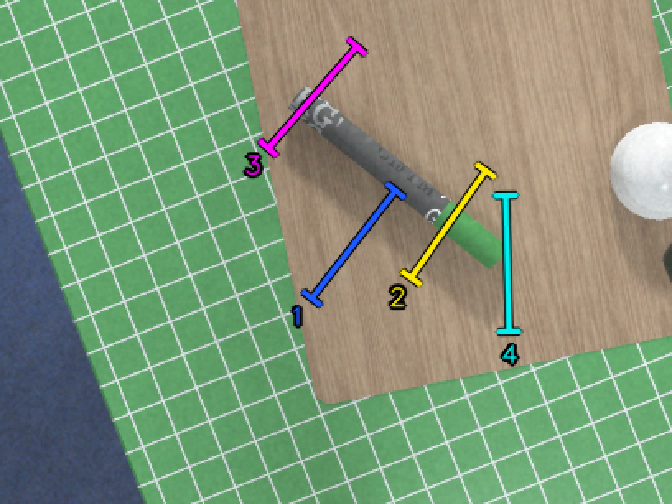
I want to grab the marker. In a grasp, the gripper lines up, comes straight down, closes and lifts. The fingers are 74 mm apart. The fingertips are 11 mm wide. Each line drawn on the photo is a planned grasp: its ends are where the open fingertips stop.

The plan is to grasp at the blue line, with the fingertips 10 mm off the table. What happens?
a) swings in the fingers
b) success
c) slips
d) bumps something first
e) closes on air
d
